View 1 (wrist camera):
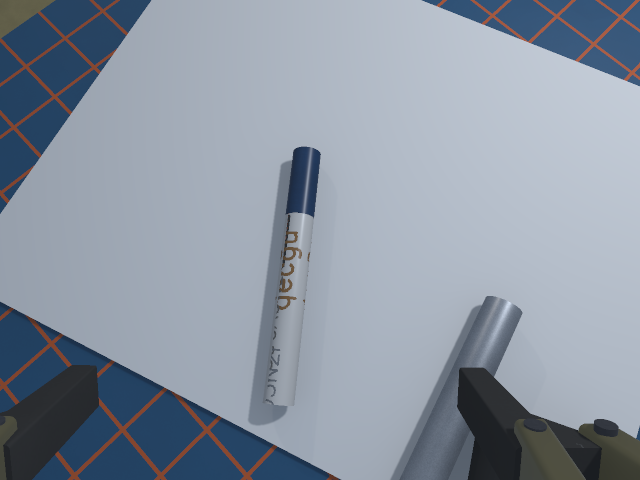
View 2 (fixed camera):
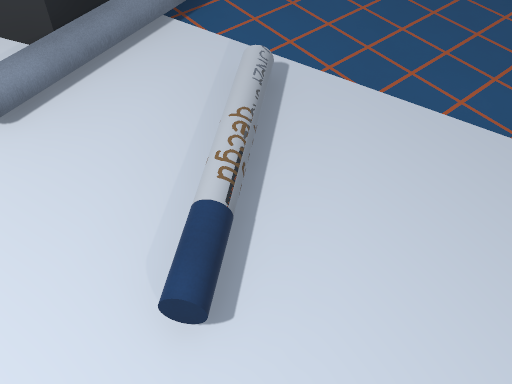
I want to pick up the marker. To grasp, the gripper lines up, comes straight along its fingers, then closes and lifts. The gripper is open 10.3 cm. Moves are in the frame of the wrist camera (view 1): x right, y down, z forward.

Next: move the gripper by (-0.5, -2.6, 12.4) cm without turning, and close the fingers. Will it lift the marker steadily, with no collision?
Yes.

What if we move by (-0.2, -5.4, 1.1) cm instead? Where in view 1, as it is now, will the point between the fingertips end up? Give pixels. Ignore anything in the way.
(275, 200)

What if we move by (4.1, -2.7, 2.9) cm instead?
(404, 282)

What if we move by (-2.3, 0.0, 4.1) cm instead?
(226, 353)

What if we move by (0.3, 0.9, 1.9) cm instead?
(292, 397)
